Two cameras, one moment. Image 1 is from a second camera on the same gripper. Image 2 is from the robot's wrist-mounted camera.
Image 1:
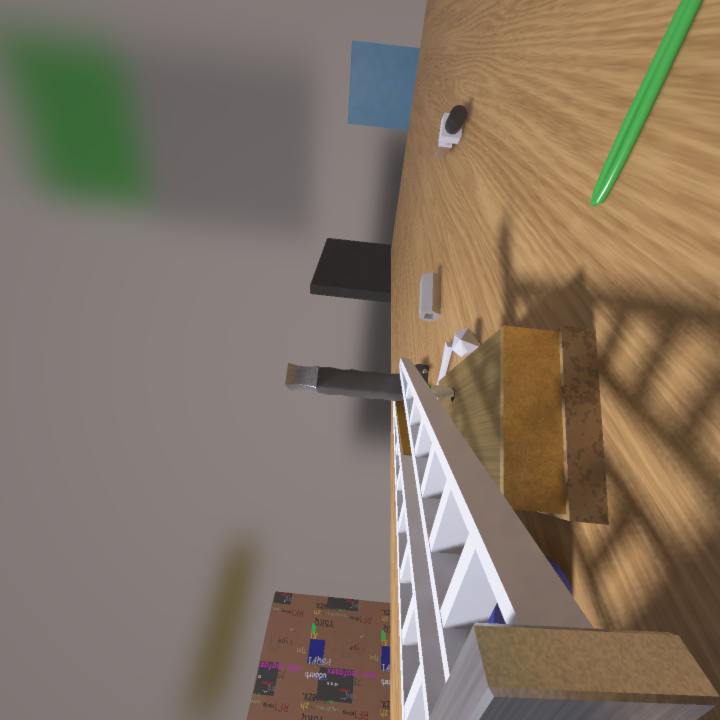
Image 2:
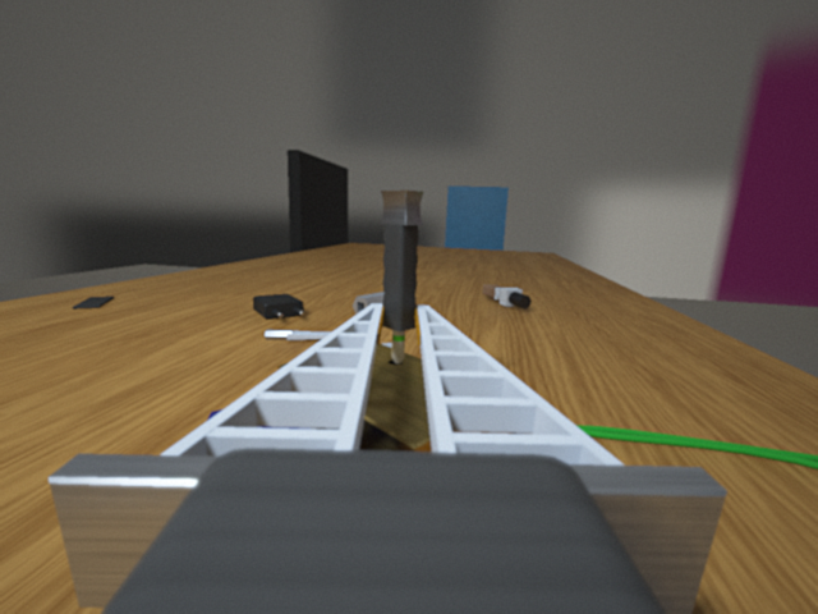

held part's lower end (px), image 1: (453, 393)
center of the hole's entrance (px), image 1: (452, 394)
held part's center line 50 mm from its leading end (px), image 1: (343, 382)
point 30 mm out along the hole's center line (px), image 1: (387, 387)
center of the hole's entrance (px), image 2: (395, 362)
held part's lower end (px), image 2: (398, 362)
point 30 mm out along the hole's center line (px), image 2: (397, 297)
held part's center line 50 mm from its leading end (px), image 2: (400, 251)
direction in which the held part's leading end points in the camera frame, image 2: [-0.03, 0.97, 0.23]
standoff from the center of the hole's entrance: 0.2 mm
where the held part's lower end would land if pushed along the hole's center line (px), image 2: (398, 362)
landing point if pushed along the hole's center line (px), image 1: (453, 393)

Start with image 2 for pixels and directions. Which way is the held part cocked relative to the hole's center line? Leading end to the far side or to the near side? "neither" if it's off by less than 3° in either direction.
neither

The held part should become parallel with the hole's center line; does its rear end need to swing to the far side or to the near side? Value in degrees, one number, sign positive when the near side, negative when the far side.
-1

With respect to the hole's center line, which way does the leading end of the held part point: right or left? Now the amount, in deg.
0°
